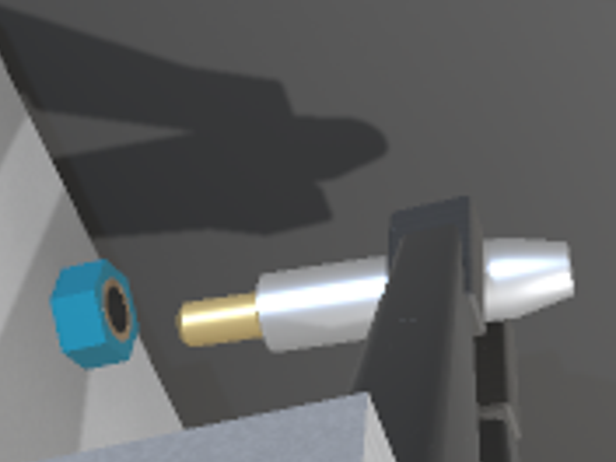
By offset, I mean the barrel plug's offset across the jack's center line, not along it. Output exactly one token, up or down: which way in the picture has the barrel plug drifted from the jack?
down

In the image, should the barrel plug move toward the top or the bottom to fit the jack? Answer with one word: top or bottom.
top

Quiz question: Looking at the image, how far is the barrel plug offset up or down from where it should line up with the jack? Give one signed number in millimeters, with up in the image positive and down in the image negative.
-3.7 mm

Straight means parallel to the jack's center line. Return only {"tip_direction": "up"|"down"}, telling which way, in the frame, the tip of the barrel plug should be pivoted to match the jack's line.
{"tip_direction": "down"}

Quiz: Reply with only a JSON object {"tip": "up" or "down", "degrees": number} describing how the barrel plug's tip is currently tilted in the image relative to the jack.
{"tip": "up", "degrees": 4}
